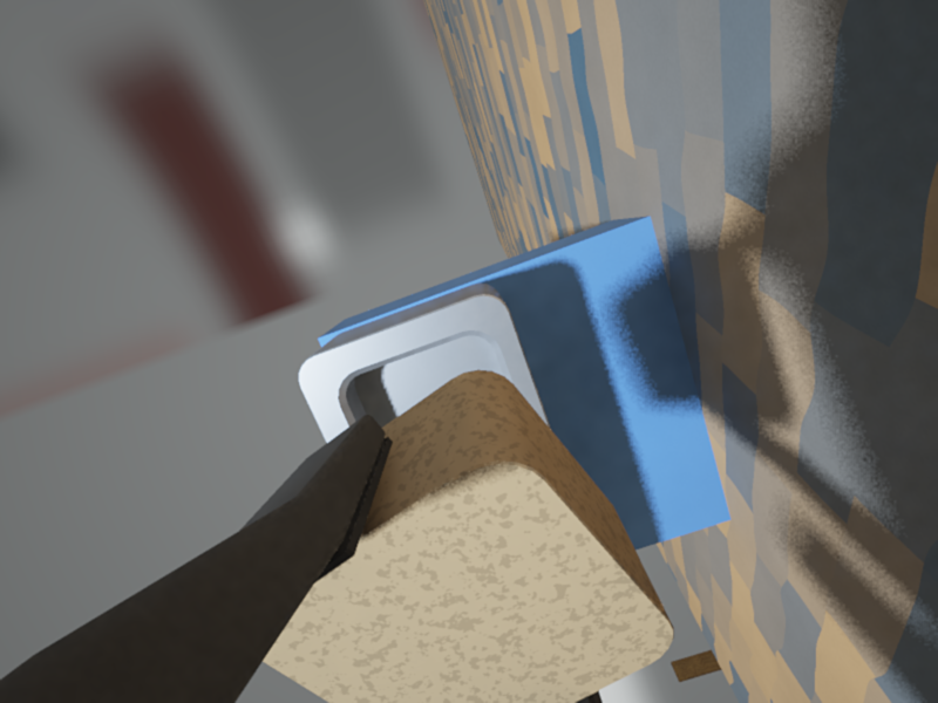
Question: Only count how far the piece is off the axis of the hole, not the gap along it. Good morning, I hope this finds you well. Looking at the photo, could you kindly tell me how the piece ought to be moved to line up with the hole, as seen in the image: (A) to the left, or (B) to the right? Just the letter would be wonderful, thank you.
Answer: A

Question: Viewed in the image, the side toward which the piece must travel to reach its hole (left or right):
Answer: Left

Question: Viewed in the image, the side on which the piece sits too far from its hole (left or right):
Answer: Right

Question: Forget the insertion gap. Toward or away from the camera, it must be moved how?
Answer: Away from the camera

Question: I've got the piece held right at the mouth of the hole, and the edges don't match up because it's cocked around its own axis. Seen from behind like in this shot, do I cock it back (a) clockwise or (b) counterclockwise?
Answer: a

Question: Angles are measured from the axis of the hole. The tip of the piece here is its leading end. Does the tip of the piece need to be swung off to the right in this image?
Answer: Yes.

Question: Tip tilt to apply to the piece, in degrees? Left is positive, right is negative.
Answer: -4.6°

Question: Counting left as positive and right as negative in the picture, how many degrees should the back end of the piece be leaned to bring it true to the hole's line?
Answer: 4.6°

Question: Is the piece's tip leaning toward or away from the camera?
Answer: It's leaning toward the camera.

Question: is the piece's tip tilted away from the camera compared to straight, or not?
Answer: no

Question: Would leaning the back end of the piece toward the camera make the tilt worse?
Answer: No
